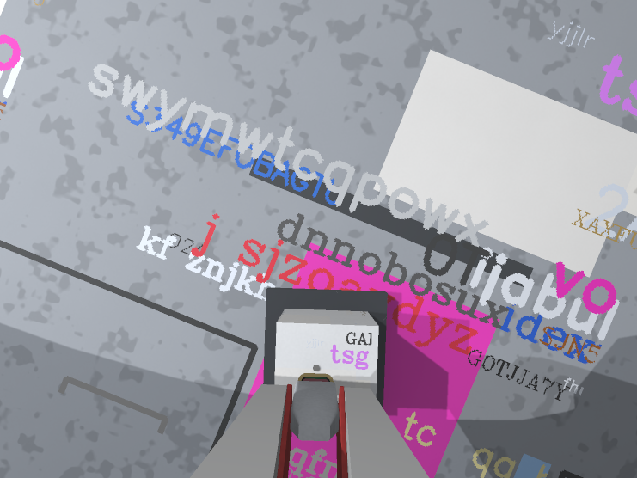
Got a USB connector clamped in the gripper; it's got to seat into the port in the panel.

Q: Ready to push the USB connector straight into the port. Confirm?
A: Yes. It's lined up and straight, so slide it straight in.
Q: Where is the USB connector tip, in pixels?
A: (315, 382)
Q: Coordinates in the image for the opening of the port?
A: (315, 381)
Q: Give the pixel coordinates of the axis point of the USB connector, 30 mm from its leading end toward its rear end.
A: (314, 427)
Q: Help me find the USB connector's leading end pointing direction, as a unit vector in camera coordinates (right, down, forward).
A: [0.00, -0.01, 1.00]
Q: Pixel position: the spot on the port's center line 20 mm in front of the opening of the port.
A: (314, 408)
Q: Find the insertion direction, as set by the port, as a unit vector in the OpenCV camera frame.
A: [0.00, -0.01, 1.00]
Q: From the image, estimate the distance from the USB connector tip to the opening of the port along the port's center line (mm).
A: 2 mm
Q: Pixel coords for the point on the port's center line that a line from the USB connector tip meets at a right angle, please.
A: (315, 383)
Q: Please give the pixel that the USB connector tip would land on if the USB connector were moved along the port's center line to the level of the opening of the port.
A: (315, 380)
